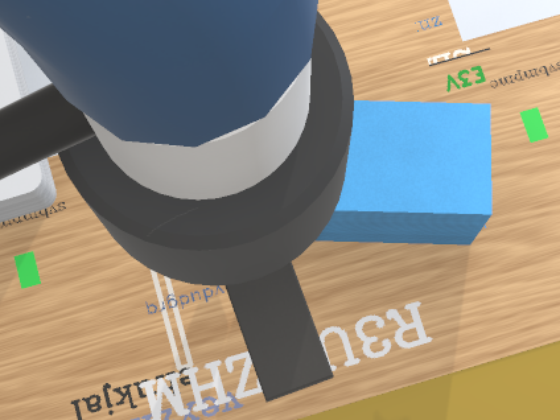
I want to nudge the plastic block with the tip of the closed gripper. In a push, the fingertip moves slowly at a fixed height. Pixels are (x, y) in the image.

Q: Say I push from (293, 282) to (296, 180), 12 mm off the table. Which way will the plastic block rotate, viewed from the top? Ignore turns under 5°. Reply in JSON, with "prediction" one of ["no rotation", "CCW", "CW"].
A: {"prediction": "CW"}
